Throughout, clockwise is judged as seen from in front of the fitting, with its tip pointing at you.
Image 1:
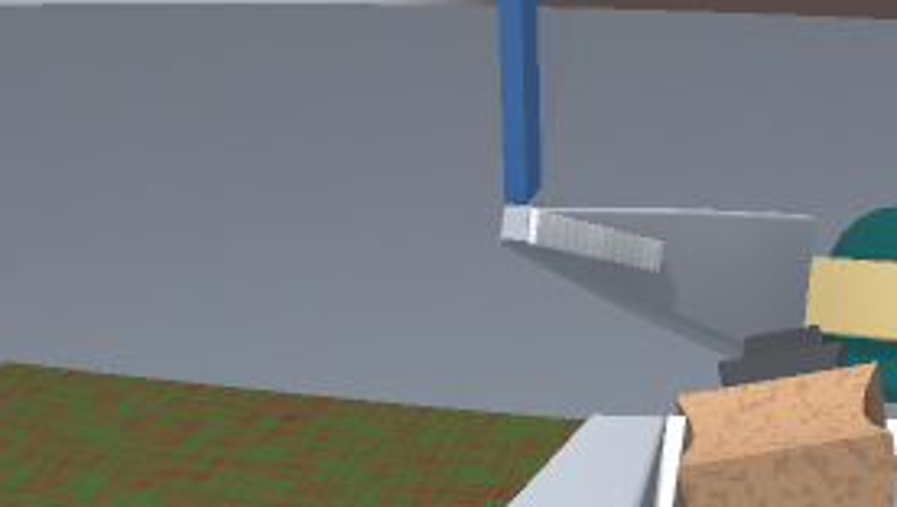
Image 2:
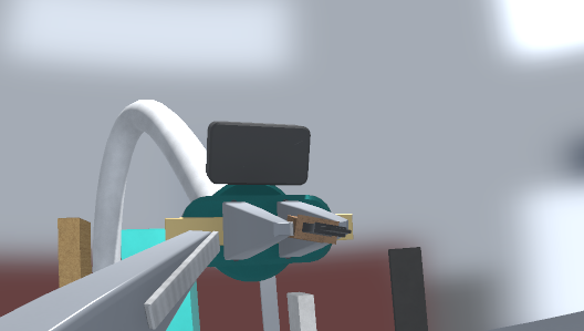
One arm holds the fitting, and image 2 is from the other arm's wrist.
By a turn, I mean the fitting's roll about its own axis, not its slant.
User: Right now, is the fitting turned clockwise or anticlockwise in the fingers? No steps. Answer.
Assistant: clockwise
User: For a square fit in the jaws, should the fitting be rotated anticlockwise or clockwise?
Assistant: anticlockwise
